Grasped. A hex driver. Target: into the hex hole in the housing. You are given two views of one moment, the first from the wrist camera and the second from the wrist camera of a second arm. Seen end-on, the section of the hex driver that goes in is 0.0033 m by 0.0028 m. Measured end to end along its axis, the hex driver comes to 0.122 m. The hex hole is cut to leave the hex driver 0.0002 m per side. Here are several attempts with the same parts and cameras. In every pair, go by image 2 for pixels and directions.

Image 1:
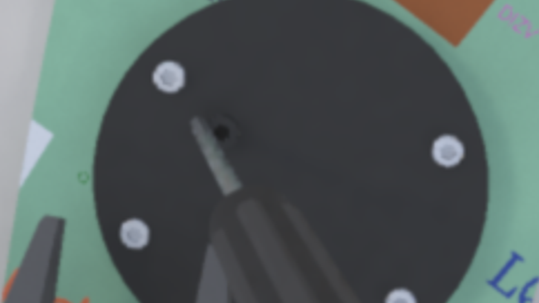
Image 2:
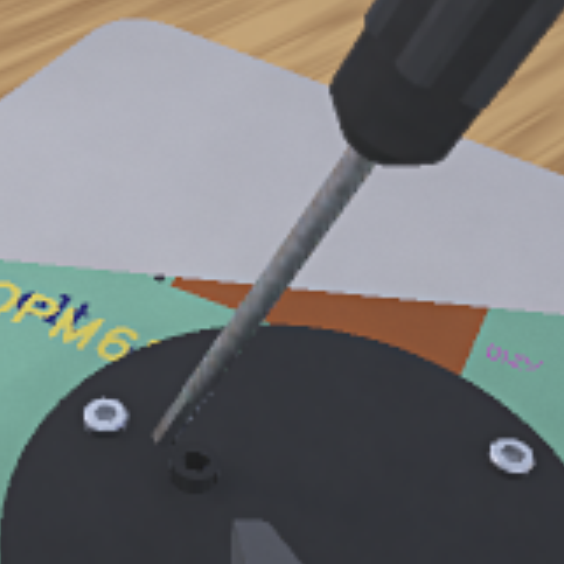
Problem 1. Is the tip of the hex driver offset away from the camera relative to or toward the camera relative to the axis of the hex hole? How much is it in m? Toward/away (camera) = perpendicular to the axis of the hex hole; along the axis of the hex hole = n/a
Away, 0.0009 m
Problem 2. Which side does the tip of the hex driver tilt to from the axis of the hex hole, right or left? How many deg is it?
Left, 19 degrees
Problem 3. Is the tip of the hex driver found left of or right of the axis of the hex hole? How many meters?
Left, 0.0049 m

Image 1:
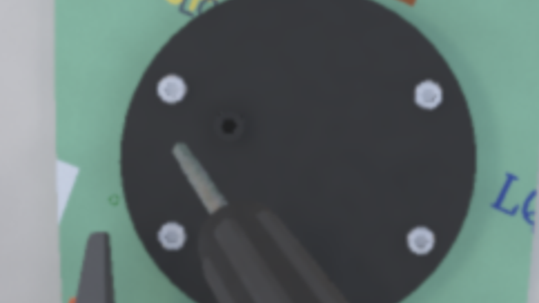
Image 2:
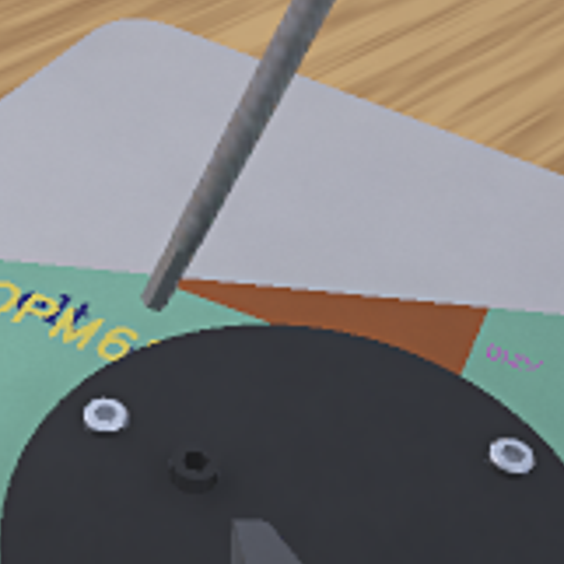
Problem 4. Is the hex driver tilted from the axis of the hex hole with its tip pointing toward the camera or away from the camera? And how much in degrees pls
Away, 4 degrees
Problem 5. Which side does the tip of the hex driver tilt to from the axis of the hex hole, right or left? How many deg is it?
Left, 16 degrees
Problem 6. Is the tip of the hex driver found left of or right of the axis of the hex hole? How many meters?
Left, 0.0080 m

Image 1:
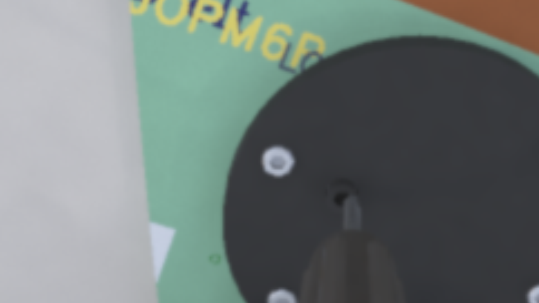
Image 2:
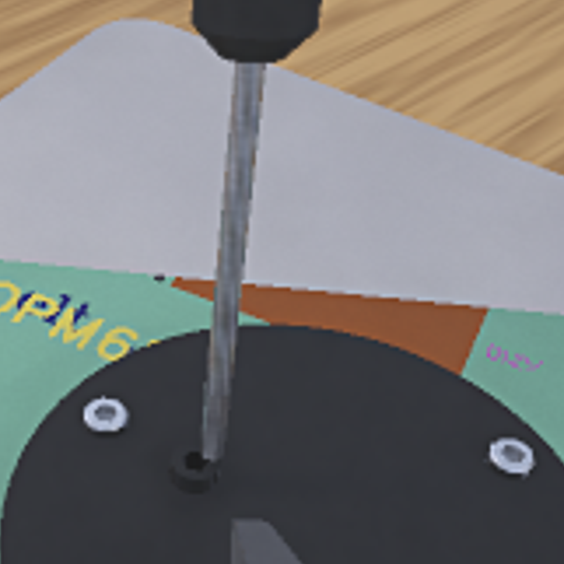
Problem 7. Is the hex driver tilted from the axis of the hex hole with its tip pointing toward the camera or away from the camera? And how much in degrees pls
Toward, 16 degrees
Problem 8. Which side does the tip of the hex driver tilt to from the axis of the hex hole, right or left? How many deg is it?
Right, 5 degrees
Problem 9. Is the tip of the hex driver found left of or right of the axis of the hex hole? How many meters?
Right, 0.0019 m

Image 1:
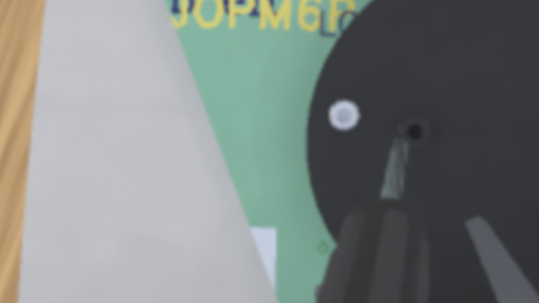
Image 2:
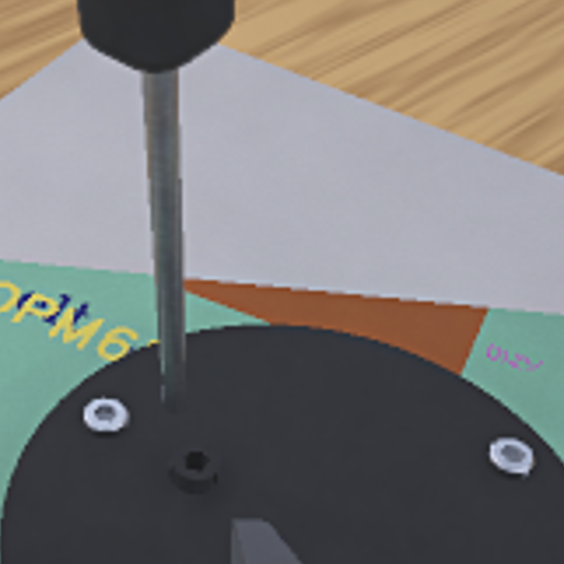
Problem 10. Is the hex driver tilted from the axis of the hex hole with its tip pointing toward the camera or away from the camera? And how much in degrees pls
Away, 6 degrees
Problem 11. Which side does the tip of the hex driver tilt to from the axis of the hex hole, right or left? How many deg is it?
Right, 7 degrees
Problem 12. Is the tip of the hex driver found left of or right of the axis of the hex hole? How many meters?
Left, 0.0038 m
